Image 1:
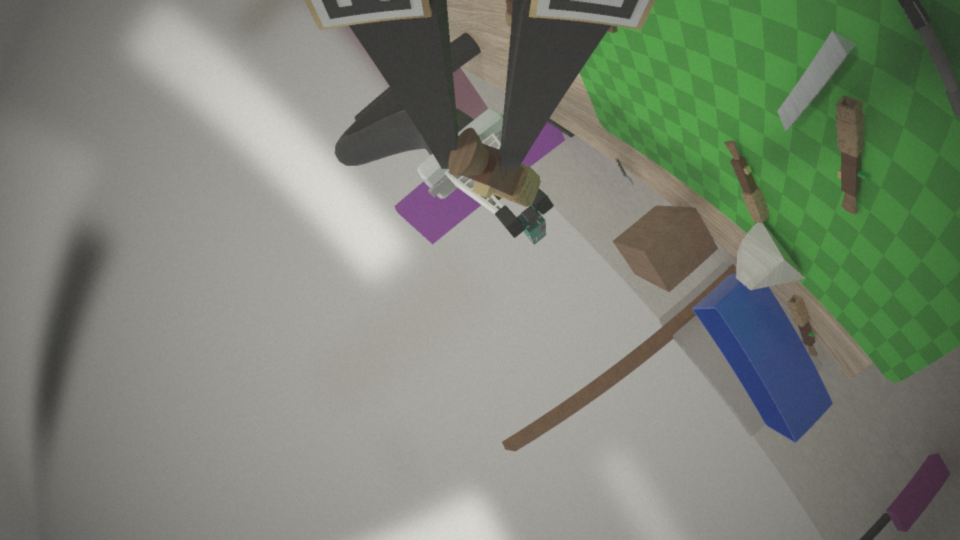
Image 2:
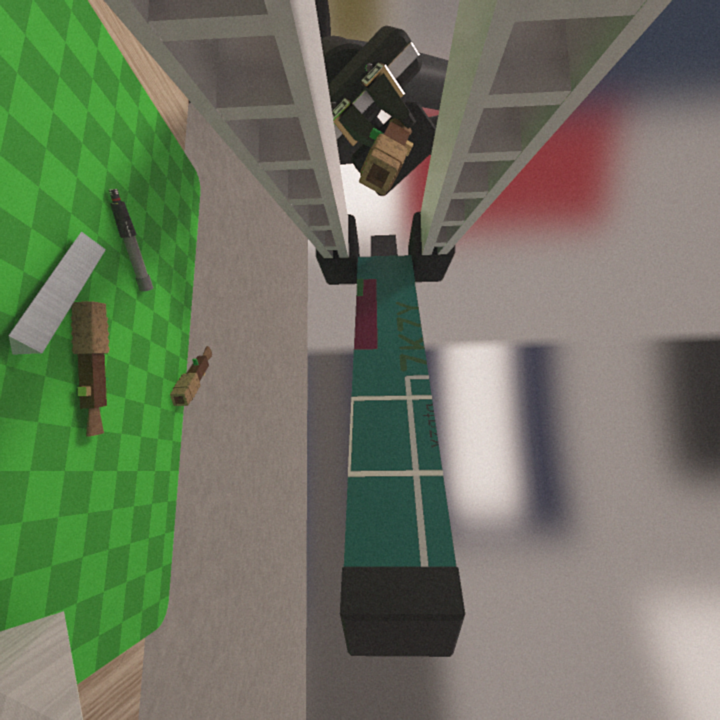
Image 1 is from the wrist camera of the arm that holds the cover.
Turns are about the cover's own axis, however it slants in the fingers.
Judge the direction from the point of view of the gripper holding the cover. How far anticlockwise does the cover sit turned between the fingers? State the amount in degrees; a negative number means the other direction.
-23
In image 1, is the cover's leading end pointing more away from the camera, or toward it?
Away
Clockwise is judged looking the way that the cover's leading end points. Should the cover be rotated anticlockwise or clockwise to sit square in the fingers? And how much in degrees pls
Anticlockwise, 23°
